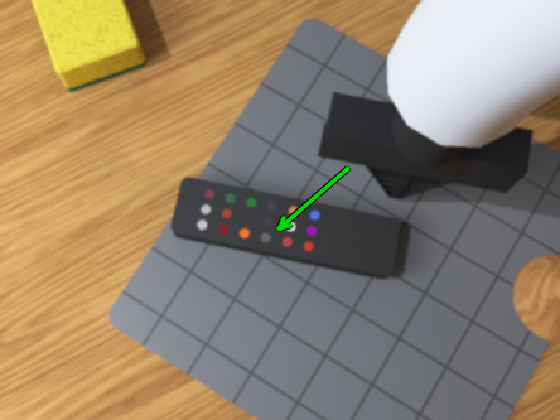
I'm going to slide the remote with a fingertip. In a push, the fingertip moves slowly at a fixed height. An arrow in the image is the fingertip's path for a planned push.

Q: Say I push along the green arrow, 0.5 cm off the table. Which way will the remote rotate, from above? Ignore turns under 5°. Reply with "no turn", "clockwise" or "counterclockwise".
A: no turn
